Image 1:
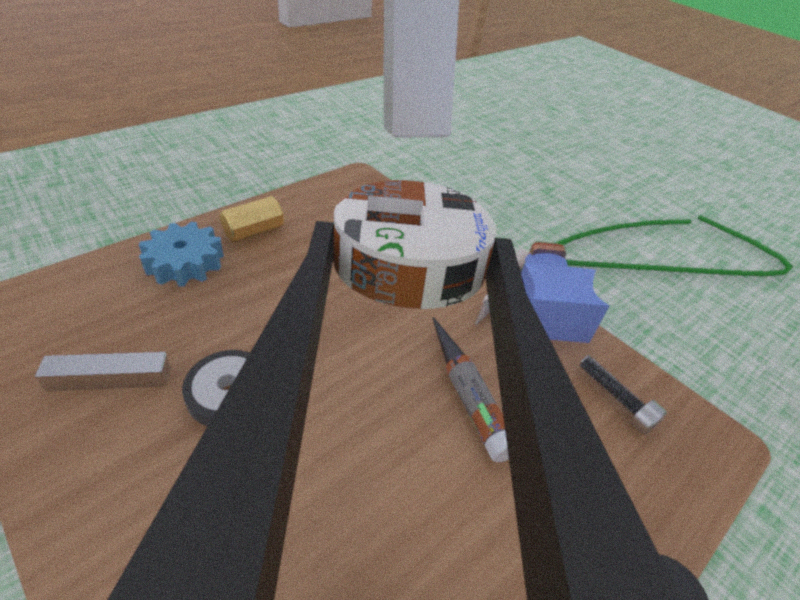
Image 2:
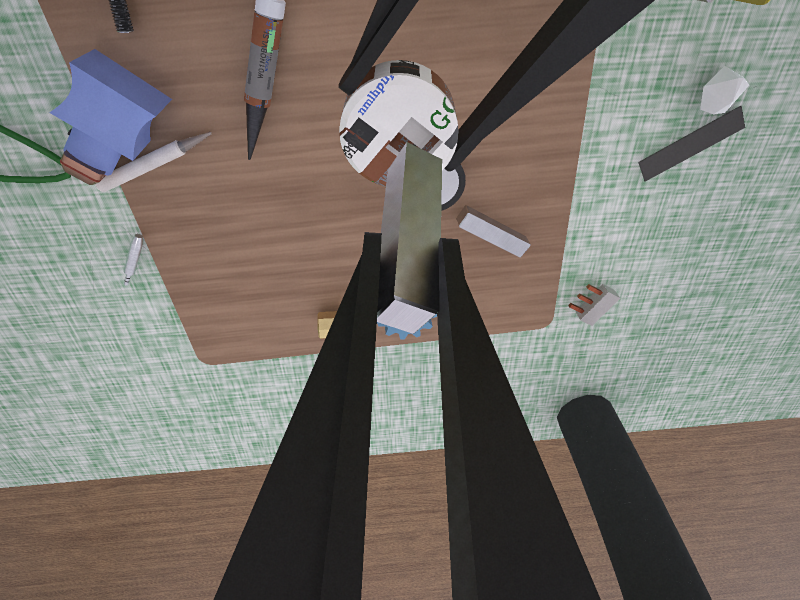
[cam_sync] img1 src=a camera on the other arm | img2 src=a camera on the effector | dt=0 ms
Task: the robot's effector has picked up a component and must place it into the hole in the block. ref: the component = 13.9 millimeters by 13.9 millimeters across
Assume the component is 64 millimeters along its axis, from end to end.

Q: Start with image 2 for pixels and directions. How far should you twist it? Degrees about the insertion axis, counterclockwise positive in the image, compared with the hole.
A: -10
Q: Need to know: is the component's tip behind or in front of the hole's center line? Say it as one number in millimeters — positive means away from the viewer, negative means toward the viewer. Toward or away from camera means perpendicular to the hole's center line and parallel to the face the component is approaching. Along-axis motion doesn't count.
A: -5
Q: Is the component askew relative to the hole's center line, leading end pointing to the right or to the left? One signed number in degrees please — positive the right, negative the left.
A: +3
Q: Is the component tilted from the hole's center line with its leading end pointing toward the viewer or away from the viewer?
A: Toward
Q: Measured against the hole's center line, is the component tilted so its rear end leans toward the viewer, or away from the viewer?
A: Away
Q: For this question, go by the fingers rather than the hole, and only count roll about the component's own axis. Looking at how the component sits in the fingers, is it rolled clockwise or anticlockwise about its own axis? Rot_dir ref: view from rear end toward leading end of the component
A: Clockwise
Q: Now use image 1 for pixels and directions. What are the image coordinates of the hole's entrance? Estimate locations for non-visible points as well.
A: [395, 210]
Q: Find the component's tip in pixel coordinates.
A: [415, 134]
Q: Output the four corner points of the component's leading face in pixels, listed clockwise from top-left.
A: [386, 131], [434, 131], [446, 137], [395, 137]
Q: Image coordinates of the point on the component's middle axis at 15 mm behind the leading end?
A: [417, 66]
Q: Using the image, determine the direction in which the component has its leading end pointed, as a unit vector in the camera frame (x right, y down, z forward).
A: [-0.02, 0.90, 0.43]
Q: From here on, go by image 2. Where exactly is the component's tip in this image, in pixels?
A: [414, 163]
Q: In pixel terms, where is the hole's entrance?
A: [414, 144]
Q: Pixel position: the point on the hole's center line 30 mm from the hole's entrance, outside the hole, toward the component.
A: [415, 186]
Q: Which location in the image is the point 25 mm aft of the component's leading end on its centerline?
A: [411, 215]
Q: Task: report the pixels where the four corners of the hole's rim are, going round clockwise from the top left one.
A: [411, 116], [443, 142], [416, 170], [385, 147]
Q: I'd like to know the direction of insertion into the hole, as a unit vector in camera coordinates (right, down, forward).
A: [0.01, -0.70, 0.72]
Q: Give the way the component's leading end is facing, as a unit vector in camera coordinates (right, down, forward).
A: [0.06, -0.82, 0.57]
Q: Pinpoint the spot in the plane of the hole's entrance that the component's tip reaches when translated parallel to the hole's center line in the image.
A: [413, 133]
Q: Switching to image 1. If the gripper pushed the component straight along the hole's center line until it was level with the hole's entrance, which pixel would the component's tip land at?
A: [405, 217]
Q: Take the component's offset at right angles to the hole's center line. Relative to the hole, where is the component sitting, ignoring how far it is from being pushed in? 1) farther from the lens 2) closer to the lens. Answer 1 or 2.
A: 2
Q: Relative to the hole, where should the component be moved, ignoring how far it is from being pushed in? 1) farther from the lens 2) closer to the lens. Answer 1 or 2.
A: 1
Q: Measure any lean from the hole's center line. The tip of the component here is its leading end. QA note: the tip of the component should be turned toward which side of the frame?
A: Left
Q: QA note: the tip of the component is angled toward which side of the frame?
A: Right
